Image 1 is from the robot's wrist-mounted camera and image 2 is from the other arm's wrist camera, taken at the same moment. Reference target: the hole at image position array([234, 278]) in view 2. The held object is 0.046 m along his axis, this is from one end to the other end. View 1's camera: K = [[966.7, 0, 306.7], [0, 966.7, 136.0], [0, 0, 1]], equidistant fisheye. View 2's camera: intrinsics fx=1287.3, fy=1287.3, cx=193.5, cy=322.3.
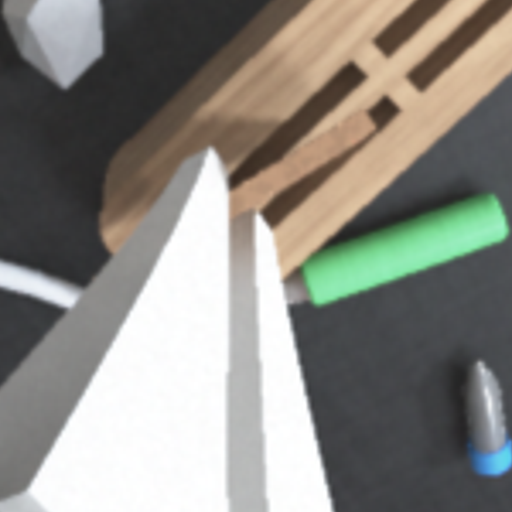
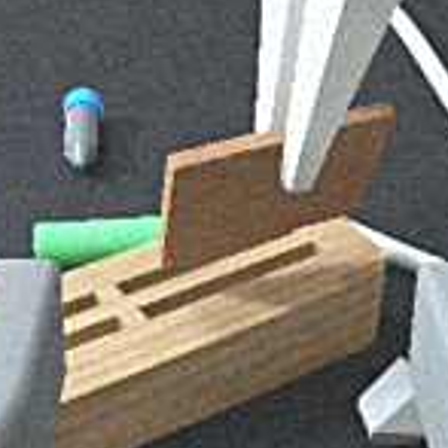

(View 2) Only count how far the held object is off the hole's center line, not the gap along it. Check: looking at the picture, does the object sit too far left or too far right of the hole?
Too far right
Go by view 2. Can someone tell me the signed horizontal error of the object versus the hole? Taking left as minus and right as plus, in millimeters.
+5.8 mm
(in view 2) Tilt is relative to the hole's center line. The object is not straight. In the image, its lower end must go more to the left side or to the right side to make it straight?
right
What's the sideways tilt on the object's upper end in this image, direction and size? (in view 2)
Right, 5°
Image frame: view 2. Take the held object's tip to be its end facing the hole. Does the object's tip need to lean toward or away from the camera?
It needs to lean toward the camera.
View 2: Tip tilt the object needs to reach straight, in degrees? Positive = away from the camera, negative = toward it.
-25°
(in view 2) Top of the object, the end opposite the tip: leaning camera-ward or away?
Camera-ward
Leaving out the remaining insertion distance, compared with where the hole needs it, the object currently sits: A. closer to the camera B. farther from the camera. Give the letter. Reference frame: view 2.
B
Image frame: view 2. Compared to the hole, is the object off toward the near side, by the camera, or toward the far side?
Toward the far side, 4.8 mm.
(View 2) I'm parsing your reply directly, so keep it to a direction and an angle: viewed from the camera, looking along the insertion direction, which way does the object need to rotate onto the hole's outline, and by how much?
counterclockwise 13°
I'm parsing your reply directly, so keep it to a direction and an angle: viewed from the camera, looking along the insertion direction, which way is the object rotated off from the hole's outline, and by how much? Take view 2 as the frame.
clockwise 13°
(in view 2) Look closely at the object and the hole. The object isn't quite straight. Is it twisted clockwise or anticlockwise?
clockwise
